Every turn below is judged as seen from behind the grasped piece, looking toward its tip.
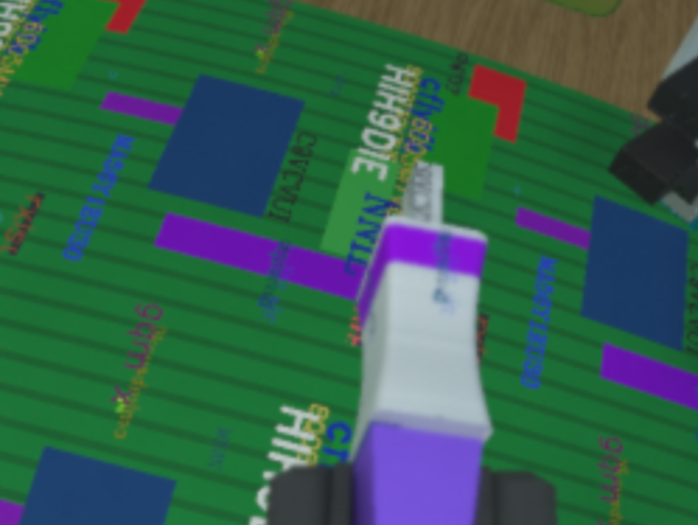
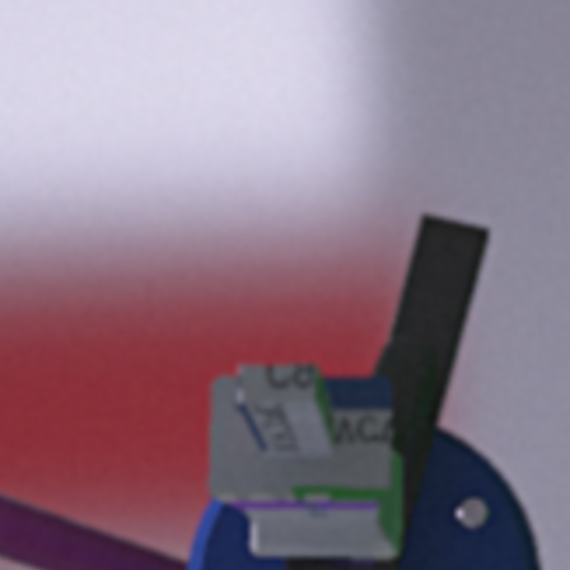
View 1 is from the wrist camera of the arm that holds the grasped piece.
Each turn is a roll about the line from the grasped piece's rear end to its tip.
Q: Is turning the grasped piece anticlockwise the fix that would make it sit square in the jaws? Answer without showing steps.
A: yes

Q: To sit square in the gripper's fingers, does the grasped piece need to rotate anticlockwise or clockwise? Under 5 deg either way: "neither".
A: anticlockwise
